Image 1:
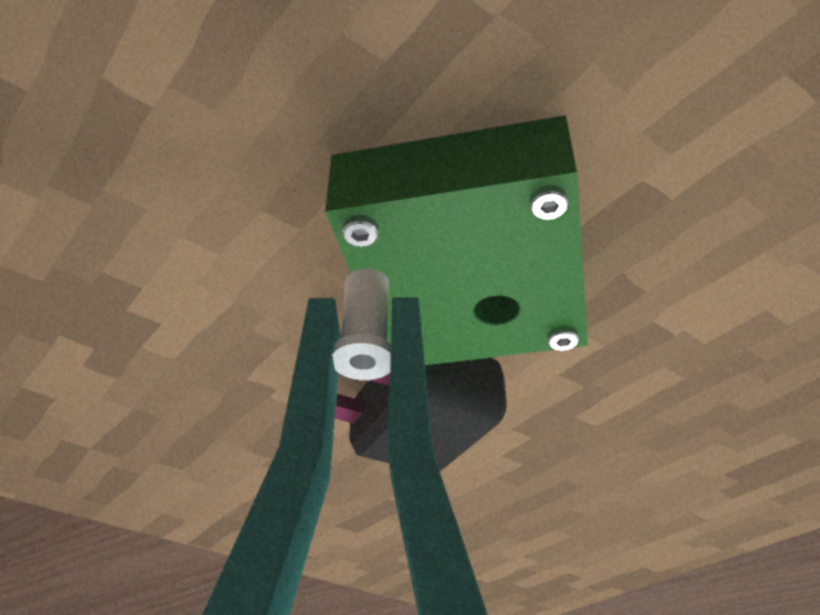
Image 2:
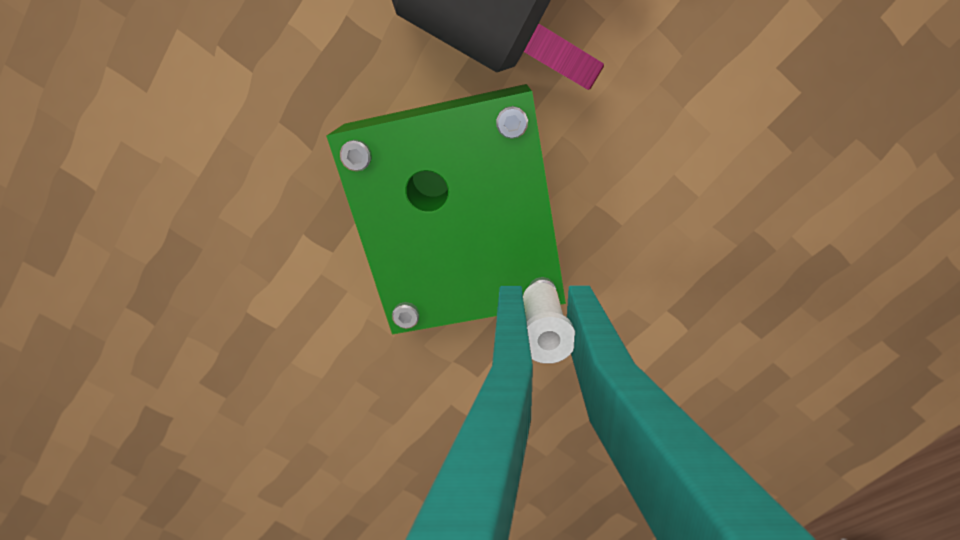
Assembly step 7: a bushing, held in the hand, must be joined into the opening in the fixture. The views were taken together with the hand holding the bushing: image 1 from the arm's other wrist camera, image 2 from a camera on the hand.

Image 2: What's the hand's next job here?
Move the bushing 26.8 mm left and 22.1 mm toward the camera. Then push it straight in.
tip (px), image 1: [367, 282]
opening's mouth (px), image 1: [496, 310]
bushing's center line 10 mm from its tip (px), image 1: [364, 325]
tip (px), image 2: [540, 298]
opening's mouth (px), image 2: [427, 192]
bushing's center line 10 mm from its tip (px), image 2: [544, 320]
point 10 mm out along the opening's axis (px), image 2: [422, 205]
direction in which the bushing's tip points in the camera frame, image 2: [0.00, -0.42, 0.91]
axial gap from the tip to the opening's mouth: 11.2 mm
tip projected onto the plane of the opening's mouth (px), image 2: [536, 277]
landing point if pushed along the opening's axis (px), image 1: [369, 239]
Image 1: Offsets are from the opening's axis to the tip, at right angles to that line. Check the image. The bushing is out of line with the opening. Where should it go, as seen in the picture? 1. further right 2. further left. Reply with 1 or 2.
1
